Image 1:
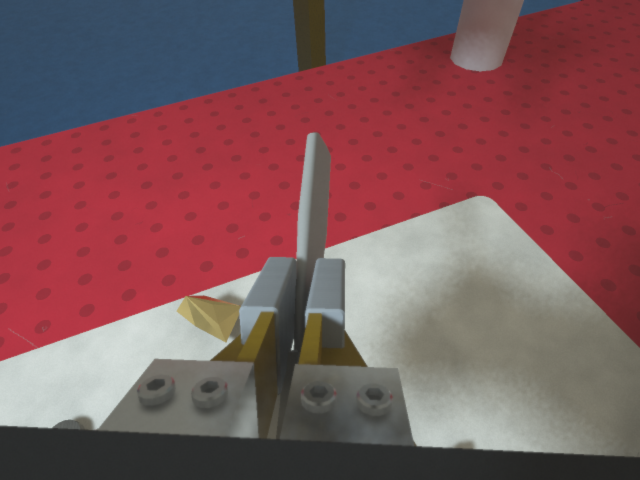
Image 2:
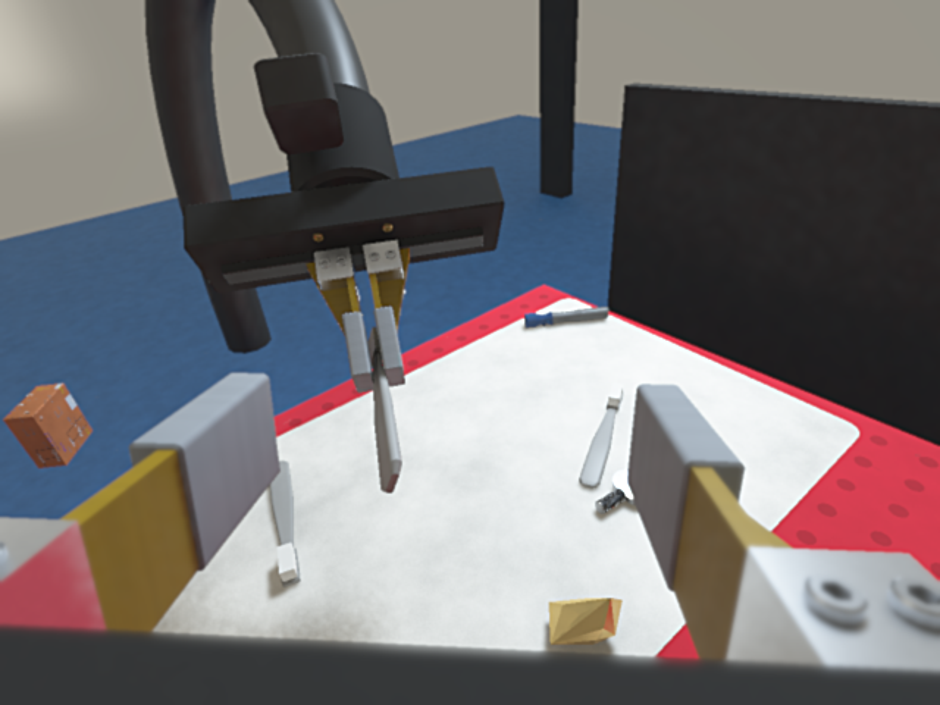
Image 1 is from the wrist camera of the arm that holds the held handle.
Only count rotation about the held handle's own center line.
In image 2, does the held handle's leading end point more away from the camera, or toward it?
Toward
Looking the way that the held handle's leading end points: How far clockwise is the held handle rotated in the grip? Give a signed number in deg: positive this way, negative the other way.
-25
